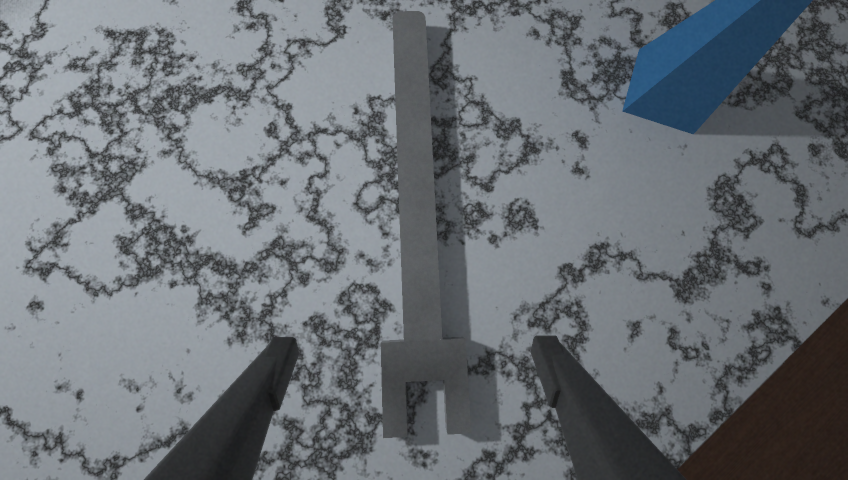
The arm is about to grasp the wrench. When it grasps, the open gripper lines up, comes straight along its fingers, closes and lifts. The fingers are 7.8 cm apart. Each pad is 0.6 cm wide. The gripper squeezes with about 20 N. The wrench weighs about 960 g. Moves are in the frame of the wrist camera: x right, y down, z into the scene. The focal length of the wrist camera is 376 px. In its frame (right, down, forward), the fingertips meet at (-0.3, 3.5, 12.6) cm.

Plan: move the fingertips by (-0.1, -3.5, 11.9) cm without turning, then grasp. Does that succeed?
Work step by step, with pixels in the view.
Open fingertips: (357, 240) and (477, 240)
Their height above the table: 2.3 cm
Way in: clear.
Between the pads: nothing. They close 0.8 cm short of it.
Answer: No
